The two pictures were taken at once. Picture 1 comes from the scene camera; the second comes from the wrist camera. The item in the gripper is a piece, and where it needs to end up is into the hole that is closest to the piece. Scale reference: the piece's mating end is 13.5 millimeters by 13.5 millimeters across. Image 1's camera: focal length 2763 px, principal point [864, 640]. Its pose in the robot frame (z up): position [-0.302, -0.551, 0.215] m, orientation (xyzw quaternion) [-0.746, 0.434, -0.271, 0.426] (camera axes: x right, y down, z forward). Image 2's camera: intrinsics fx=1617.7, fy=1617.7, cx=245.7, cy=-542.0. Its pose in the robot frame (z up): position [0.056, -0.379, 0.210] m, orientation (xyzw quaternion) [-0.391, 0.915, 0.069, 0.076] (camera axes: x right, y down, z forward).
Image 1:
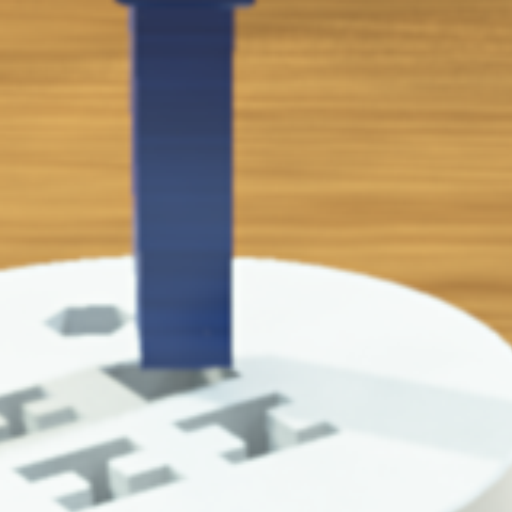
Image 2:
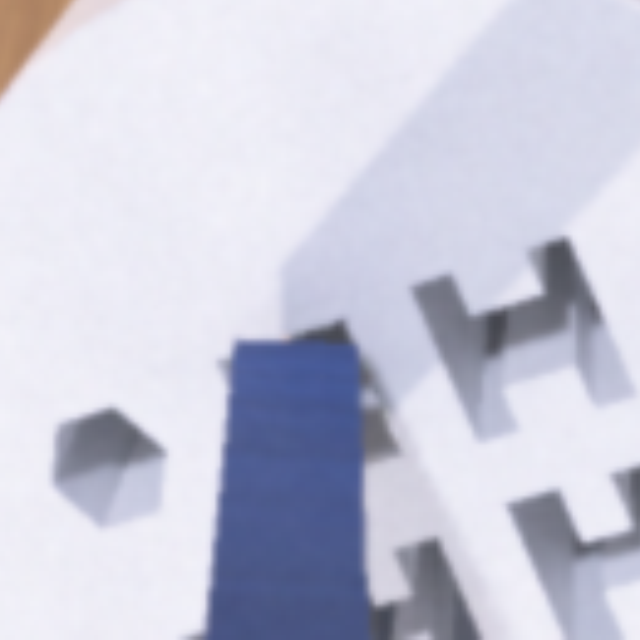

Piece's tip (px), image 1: [183, 345]
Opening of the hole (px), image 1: [169, 371]
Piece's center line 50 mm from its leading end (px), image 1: [181, 41]
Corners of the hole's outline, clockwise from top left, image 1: [101, 368], [188, 344], [237, 375], [150, 400]
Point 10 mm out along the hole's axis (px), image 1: [163, 310]
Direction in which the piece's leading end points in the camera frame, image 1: [-0.14, 0.80, 0.59]
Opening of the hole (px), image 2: [309, 406]
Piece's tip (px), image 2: [294, 404]
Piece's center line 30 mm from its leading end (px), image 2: [288, 602]
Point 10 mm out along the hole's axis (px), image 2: [294, 468]
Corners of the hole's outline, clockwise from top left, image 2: [222, 363], [343, 324], [398, 450], [276, 486]
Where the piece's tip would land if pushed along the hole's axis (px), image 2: [299, 383]
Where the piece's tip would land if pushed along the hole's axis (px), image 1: [185, 367]
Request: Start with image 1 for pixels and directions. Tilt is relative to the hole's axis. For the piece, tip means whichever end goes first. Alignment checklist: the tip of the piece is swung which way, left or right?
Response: left
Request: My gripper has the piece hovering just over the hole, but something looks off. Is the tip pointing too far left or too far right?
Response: Too far left.
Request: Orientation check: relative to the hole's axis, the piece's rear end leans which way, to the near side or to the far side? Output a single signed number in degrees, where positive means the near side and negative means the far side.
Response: 8
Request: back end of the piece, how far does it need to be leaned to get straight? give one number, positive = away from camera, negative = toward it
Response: +8°
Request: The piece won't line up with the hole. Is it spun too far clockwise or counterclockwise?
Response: It's spun 26° too far clockwise.
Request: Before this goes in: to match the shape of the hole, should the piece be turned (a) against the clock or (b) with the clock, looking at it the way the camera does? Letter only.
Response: a
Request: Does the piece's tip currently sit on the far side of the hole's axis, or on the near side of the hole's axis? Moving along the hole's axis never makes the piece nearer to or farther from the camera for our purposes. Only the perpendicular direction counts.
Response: Far side
